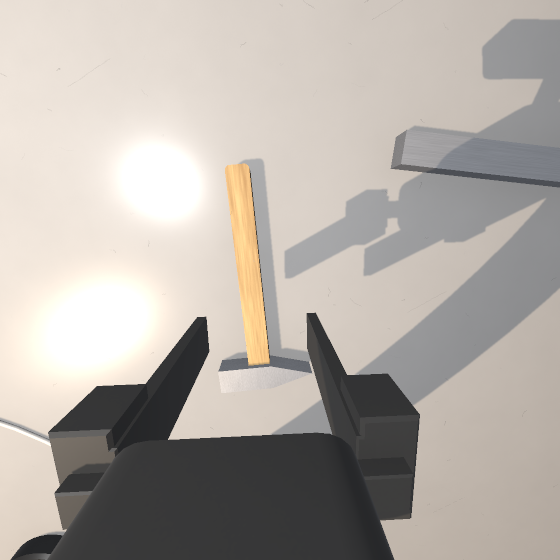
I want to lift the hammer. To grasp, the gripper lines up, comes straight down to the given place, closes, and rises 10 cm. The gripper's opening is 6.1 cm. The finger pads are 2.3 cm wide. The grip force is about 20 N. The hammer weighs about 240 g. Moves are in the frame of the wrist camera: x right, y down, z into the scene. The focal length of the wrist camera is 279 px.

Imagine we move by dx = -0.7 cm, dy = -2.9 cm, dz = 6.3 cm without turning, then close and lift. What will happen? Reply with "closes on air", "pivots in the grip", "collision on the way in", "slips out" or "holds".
holds

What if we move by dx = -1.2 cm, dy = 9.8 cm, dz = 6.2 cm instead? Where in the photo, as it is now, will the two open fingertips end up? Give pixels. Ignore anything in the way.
(213, 436) and (285, 433)

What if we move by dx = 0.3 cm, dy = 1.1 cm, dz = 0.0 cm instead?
(212, 351) and (310, 347)
